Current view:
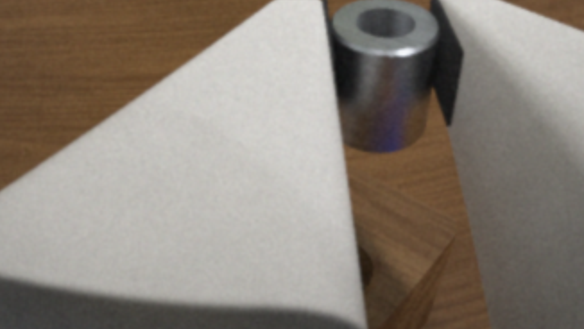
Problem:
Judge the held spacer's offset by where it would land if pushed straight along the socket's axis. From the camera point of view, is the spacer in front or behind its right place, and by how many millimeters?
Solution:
Behind, 2 mm
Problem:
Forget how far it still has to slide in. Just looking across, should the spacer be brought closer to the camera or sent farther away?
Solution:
closer
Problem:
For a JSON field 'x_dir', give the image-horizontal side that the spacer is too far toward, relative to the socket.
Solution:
right
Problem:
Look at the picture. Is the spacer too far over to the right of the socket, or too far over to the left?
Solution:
right
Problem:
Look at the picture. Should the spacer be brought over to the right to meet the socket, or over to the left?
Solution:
left
